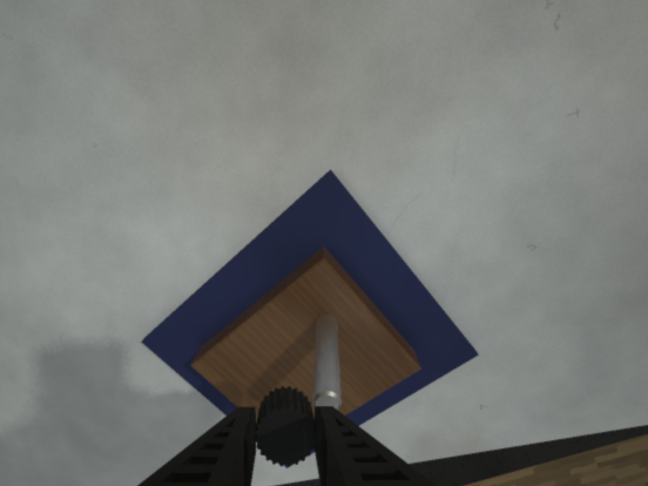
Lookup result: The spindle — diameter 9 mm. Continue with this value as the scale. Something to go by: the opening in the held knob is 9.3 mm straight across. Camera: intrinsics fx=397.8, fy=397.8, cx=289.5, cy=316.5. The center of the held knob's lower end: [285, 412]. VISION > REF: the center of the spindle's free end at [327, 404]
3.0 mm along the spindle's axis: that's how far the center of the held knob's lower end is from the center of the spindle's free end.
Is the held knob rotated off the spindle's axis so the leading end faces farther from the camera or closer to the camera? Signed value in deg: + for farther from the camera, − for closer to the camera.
20
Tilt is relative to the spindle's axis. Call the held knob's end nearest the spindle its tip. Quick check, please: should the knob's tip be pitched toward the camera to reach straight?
Yes
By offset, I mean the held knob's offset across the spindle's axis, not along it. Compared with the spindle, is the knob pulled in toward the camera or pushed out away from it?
Pushed out
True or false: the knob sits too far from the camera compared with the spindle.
True
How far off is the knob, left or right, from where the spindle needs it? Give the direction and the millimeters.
12.6 mm left
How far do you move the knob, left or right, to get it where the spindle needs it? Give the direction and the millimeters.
12.6 mm right
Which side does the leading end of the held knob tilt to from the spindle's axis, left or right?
left
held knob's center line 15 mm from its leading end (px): [285, 432]
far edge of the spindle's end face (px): [326, 413]
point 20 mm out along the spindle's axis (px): [327, 452]
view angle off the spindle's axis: 39°
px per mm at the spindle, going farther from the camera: 2.6
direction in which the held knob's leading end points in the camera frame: [-0.01, -0.13, 0.99]
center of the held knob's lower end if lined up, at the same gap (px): [327, 410]
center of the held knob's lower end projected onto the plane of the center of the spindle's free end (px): [286, 405]
